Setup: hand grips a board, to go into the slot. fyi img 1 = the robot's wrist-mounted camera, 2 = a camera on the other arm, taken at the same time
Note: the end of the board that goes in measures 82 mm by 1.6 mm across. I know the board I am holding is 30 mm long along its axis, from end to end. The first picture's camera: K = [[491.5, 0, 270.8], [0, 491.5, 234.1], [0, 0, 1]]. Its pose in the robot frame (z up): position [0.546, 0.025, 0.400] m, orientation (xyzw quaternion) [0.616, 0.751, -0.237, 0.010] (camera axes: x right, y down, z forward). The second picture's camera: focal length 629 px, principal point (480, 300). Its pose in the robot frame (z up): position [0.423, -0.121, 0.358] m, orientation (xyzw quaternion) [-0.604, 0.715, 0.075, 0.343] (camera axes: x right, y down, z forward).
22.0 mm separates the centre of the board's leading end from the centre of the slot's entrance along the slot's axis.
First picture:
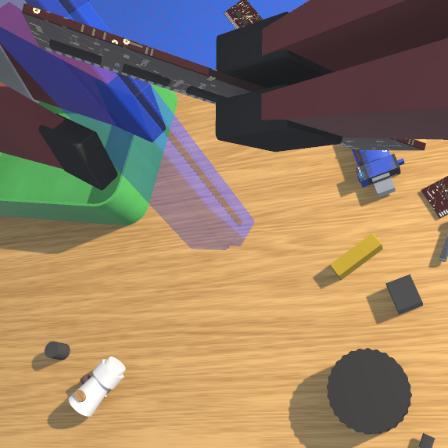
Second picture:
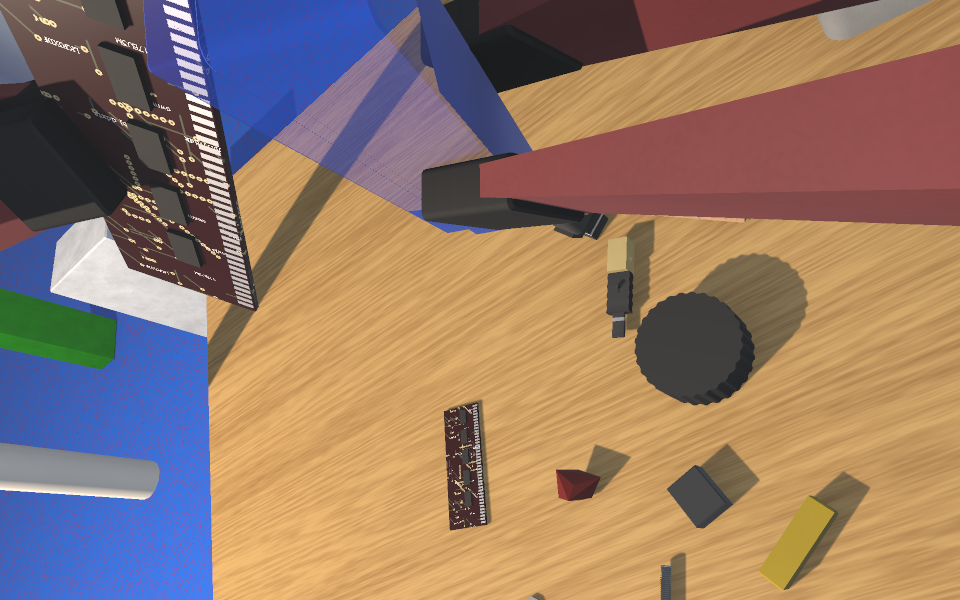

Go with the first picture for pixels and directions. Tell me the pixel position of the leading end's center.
(218, 102)

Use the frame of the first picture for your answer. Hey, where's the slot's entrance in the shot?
(164, 128)

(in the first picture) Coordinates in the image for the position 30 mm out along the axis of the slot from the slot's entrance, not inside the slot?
(244, 112)

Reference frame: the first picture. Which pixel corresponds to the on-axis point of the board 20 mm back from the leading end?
(241, 94)

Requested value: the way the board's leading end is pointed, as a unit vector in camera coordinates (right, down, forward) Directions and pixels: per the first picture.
[-0.34, -0.16, 0.93]

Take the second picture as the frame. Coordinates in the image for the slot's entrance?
(356, 154)

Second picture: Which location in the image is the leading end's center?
(233, 188)

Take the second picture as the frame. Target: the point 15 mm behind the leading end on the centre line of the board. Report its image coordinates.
(148, 159)

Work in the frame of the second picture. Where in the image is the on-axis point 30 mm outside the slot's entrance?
(203, 189)

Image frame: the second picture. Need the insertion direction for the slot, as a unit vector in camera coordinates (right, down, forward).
[0.96, -0.15, -0.25]

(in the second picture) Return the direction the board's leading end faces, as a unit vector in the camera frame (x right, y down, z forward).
[0.94, 0.33, 0.02]

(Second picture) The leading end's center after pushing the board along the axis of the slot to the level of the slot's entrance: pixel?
(350, 162)

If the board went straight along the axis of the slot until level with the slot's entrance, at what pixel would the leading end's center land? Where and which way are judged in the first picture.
(162, 114)

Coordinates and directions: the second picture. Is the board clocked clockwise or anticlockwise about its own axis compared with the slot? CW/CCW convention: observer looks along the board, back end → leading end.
Anticlockwise

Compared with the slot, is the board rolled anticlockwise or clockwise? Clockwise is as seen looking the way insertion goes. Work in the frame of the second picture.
Anticlockwise

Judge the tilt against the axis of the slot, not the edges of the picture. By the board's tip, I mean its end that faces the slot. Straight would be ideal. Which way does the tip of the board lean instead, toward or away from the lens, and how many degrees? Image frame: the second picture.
Away from the lens, 7°

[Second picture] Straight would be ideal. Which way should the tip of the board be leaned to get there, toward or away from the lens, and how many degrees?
Toward the lens, 7°

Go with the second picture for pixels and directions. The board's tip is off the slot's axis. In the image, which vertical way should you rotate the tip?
Up

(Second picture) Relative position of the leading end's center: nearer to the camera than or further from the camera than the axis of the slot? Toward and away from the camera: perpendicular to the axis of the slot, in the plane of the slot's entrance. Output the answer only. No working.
Nearer

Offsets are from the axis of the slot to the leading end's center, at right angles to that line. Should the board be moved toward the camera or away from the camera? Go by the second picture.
away from the camera

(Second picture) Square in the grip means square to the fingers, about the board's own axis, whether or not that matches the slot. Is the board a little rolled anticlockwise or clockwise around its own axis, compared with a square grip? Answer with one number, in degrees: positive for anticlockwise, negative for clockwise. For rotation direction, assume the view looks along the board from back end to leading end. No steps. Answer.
-12

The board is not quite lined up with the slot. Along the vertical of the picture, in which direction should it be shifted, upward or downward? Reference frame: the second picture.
Upward

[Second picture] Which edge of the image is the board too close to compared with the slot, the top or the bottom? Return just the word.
bottom

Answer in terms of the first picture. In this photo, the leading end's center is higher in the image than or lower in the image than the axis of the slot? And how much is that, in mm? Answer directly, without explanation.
3.6 mm higher

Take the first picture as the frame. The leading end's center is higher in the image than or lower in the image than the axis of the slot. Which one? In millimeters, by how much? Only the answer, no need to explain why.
3.6 mm higher
